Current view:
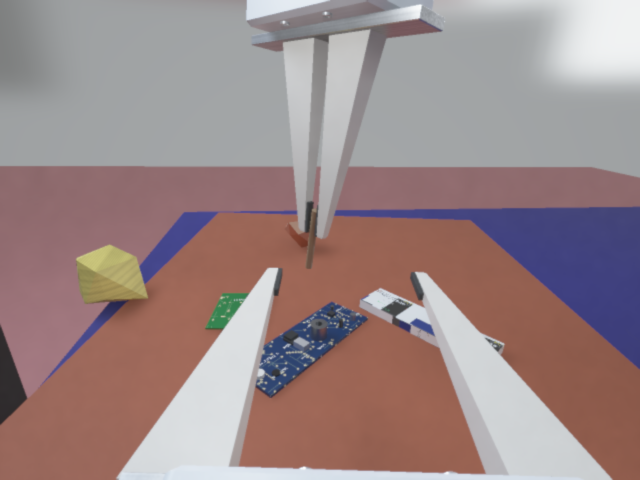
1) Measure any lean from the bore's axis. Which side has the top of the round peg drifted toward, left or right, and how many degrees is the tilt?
Right, 5°
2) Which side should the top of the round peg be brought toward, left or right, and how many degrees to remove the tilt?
Left, 5°
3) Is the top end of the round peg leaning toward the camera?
Yes
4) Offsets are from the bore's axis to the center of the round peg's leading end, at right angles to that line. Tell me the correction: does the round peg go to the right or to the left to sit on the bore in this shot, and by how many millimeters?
To the right, 8.3 millimeters
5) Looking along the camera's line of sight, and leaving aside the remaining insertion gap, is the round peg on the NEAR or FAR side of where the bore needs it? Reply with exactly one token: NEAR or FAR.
FAR
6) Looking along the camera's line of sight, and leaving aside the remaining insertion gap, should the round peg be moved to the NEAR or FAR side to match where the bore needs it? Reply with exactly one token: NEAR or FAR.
NEAR
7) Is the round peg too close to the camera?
No.
